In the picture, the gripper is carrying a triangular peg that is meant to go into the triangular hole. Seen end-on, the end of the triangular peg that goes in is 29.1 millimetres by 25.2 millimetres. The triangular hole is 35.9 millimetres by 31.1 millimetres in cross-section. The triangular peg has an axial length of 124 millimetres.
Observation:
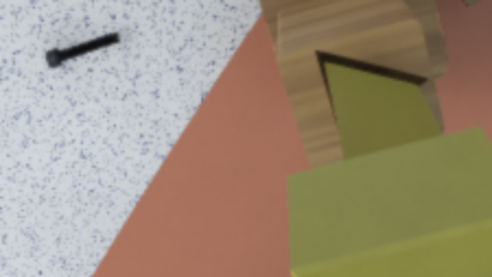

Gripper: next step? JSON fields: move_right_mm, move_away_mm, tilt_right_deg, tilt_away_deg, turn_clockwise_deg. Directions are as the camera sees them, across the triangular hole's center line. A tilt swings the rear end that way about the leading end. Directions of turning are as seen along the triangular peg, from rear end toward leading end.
{"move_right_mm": 0.2, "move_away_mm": -0.7, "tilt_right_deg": 0, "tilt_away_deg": 0, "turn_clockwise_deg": 0}
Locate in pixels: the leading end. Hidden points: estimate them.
[363, 97]
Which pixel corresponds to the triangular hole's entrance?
[363, 95]
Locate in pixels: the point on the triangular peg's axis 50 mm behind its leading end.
[383, 162]
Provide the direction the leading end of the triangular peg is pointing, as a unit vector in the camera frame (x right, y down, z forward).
[0.02, -0.55, 0.84]
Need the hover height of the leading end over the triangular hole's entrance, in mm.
0.5 mm
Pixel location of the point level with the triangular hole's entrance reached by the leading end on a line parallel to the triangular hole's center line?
[363, 97]
